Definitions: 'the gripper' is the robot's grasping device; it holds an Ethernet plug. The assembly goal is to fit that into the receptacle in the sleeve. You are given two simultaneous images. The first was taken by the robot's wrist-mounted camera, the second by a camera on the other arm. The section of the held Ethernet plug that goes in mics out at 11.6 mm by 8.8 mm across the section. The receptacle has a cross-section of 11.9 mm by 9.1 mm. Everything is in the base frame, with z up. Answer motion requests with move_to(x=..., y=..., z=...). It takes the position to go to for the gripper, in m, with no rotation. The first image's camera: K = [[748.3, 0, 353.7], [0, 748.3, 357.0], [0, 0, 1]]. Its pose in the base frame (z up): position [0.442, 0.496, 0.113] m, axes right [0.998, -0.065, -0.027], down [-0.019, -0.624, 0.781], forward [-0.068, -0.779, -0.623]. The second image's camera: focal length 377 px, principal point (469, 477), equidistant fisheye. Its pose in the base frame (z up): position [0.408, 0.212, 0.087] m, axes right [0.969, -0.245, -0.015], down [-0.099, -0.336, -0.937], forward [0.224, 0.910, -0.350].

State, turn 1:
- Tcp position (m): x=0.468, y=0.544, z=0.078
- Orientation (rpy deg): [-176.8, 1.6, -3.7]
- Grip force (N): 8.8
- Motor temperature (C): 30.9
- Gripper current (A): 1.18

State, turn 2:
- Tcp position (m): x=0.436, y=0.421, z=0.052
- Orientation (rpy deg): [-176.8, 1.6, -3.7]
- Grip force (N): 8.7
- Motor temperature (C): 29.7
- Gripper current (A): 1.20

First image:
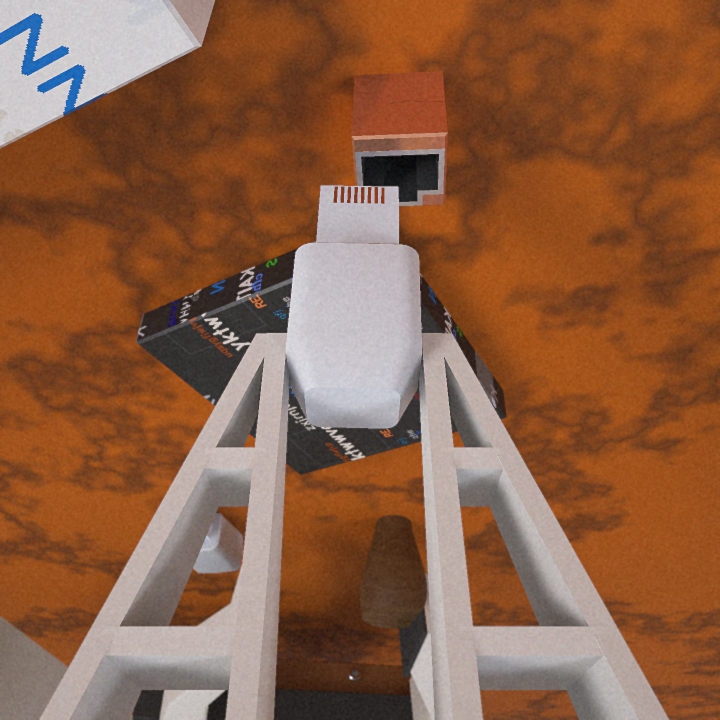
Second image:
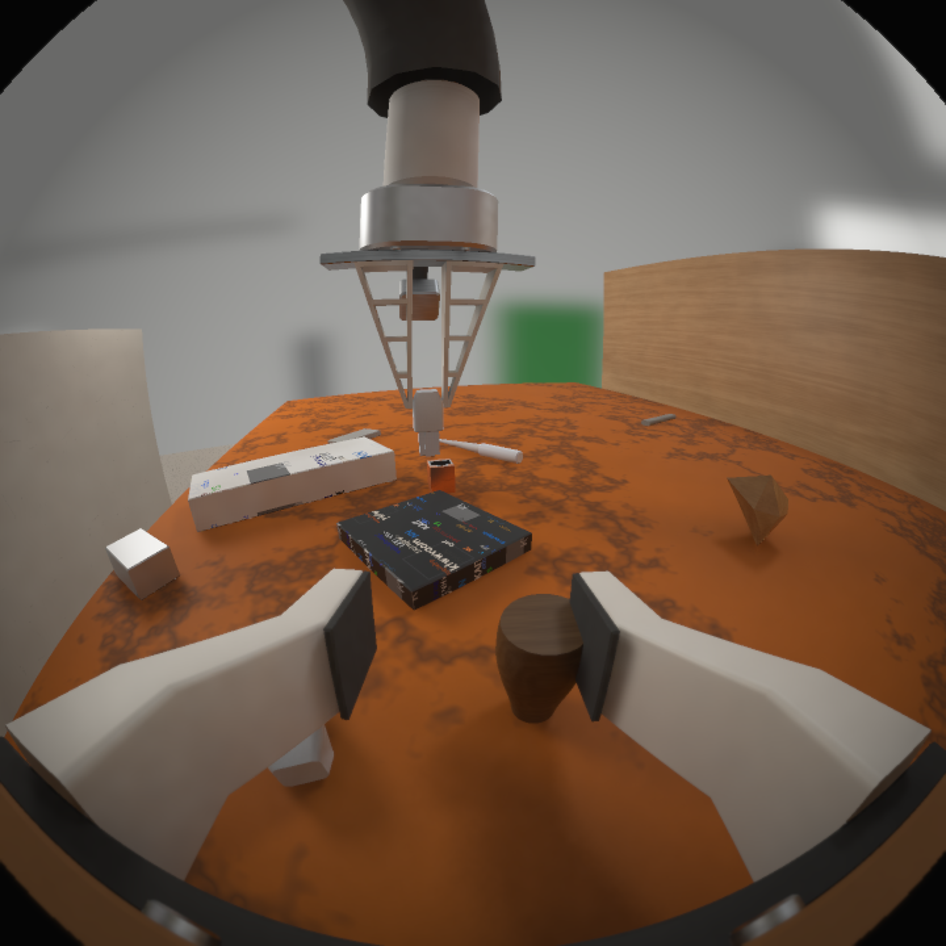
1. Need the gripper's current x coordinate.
0.436 m

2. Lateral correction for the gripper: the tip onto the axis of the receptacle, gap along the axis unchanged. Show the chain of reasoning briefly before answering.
Now at x=0.436, y=0.421, z=0.052
Move by x=0.006, y=0.000, z=0.000
x: 0.436 + 0.006 = 0.442
y: 0.421 + 0.000 = 0.421
z: 0.052 + 0.000 = 0.052
So: move_to(x=0.442, y=0.421, z=0.052)

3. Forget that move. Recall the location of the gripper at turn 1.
x=0.468, y=0.544, z=0.078

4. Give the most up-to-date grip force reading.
8.7 N
